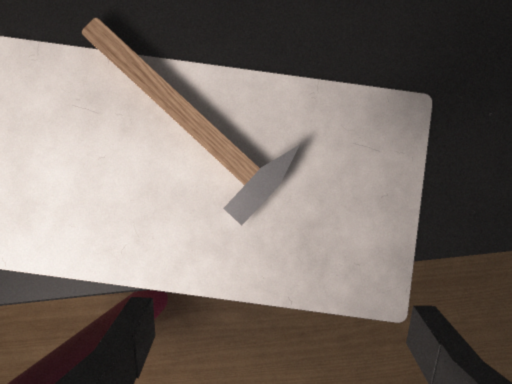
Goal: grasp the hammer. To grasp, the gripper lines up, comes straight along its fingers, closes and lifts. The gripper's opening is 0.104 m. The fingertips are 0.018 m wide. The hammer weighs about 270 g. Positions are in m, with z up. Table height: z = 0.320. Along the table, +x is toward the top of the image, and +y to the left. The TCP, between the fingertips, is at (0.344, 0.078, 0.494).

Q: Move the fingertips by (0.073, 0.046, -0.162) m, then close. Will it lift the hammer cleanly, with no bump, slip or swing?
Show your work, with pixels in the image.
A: Open fingertips: (154, 172) and (274, 176)
Their height above the table: 0.011 m
Way in: a finger hits the hammer at (275, 189).
Answer: No
